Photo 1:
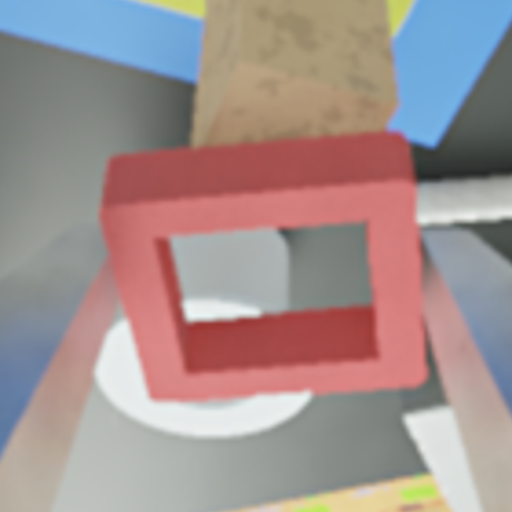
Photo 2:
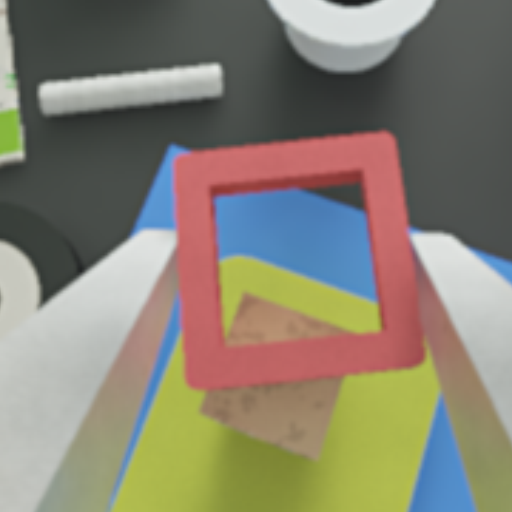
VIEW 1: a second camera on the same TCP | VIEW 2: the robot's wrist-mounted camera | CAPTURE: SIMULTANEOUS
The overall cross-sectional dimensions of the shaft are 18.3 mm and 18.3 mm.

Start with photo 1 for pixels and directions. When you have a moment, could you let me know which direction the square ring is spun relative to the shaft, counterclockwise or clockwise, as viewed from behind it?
Counterclockwise

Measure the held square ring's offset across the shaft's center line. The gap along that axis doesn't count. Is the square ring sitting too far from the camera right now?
Yes

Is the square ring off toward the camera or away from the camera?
away from the camera

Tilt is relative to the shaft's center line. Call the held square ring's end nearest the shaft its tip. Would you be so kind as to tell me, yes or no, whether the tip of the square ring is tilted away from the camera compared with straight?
Yes

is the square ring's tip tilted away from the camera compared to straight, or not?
yes

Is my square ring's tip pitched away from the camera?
Yes.

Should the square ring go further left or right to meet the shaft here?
right

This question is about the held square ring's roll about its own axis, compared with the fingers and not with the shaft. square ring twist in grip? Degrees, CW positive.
-7°

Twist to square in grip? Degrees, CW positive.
+7°
